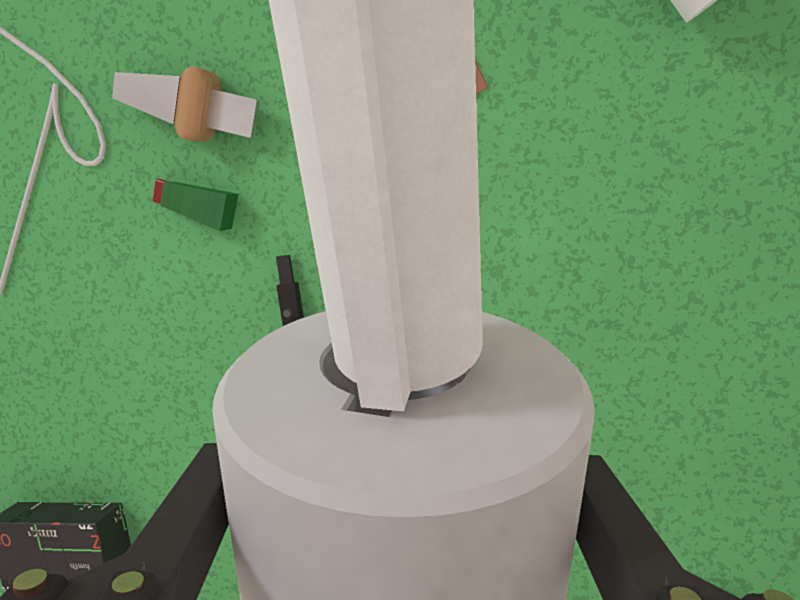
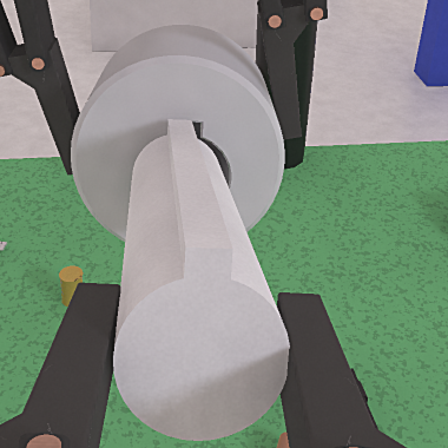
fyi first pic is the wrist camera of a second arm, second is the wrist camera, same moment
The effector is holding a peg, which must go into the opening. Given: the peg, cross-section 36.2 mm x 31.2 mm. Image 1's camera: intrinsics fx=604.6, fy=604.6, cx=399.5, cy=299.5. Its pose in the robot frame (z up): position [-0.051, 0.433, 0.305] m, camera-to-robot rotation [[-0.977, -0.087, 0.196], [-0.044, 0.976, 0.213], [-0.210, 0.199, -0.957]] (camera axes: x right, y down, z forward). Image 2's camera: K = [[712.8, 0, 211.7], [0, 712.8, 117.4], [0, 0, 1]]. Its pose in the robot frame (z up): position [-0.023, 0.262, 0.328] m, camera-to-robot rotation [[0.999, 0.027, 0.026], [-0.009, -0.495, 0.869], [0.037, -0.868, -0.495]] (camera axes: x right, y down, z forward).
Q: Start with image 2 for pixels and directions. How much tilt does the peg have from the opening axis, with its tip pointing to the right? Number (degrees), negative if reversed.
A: -3
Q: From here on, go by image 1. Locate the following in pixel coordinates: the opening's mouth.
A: (395, 358)
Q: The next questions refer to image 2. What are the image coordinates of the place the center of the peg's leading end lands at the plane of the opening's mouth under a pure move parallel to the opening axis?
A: (177, 171)
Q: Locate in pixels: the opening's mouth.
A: (185, 177)
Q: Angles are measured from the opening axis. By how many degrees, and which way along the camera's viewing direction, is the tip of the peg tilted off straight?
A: 8° away from the camera
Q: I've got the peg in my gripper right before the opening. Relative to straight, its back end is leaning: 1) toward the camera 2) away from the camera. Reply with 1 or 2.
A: 1
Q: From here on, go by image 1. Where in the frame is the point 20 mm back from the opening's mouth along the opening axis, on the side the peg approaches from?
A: (395, 272)
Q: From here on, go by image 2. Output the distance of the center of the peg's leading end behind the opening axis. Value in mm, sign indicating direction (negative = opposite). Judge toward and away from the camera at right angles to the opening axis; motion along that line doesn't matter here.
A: -2
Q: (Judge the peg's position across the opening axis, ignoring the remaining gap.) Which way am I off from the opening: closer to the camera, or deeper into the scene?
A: Closer to the camera.
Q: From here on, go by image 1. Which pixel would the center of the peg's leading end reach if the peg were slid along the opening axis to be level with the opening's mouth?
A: (407, 364)
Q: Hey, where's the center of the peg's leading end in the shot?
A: (407, 343)
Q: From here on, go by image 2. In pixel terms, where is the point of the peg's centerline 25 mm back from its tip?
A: (179, 197)
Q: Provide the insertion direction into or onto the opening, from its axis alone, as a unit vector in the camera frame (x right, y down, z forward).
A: [-0.02, -0.30, 0.95]
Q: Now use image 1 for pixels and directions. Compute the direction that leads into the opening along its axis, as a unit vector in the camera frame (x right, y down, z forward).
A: [0.00, 0.91, 0.41]
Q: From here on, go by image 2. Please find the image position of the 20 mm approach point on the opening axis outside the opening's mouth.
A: (184, 200)
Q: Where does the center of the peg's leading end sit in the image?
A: (176, 177)
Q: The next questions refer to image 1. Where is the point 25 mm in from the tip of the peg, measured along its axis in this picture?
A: (396, 235)
